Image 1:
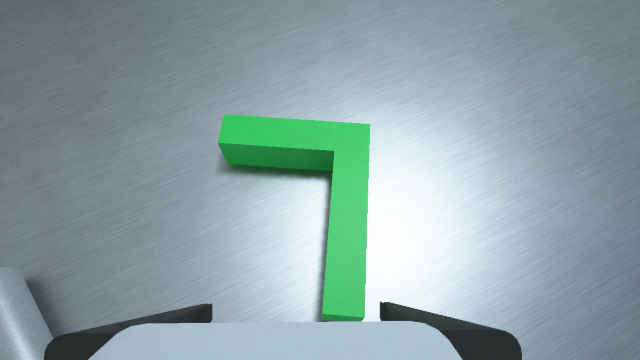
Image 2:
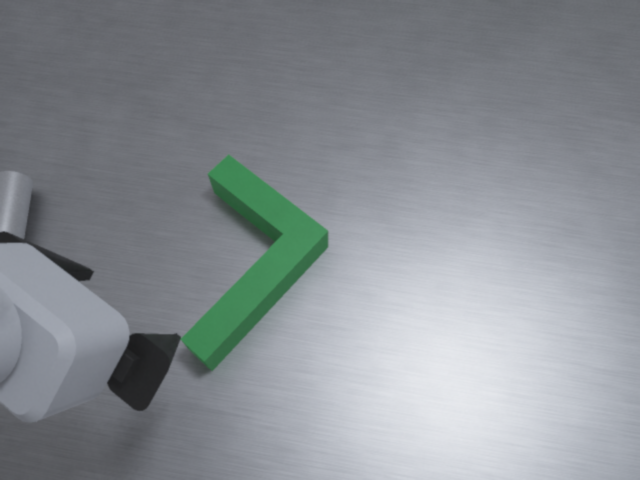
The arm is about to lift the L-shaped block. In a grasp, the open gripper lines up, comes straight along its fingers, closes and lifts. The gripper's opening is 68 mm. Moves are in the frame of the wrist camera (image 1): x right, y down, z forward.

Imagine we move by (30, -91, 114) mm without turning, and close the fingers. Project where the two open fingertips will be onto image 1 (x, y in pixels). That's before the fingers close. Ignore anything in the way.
(300, 126) and (397, 125)

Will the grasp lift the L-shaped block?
No

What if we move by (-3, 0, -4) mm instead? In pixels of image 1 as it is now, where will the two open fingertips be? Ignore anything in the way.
(201, 313) and (372, 311)

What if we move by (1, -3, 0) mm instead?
(215, 303) and (382, 302)

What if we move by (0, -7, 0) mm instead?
(212, 292) and (379, 291)

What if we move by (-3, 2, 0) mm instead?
(205, 317) and (372, 315)
